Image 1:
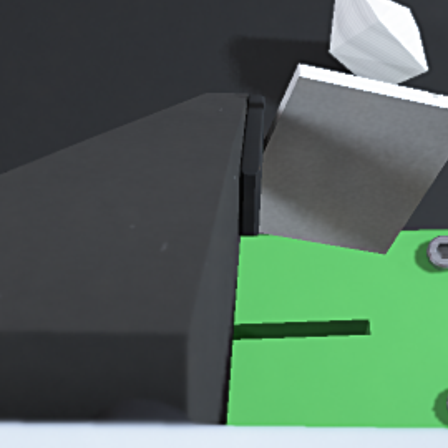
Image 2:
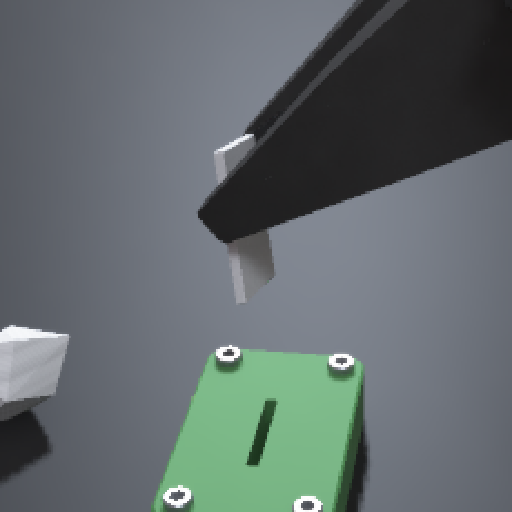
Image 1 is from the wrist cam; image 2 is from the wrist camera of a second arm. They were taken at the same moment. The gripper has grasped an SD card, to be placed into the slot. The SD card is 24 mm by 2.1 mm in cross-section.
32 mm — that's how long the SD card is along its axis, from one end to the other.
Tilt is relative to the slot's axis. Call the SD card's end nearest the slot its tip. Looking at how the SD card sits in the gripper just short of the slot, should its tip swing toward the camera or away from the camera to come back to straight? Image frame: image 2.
Its tip should swing 19° away from the camera.
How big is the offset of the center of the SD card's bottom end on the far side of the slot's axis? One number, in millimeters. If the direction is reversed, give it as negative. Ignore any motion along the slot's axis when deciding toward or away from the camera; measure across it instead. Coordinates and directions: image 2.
0
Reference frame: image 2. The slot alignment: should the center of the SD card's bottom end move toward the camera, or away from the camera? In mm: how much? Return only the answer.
0 mm
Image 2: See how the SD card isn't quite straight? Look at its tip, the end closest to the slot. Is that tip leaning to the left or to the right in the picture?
Right
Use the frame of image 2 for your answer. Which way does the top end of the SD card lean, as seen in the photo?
Left
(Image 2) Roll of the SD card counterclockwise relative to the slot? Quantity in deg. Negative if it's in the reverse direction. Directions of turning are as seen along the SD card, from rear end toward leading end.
-3
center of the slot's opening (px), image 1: (300, 329)
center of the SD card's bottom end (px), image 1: (308, 236)
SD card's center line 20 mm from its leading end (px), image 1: (356, 149)
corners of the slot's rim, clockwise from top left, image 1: (230, 324), (369, 319), (370, 334), (230, 340)
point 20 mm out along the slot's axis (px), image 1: (305, 284)
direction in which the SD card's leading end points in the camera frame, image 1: [-0.33, 0.70, 0.64]
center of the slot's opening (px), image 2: (262, 431)
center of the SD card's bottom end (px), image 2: (256, 289)
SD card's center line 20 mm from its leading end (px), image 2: (242, 198)
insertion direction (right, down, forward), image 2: [-0.01, 0.90, 0.43]
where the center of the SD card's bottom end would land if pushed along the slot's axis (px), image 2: (261, 432)
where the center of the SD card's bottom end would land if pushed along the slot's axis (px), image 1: (299, 328)
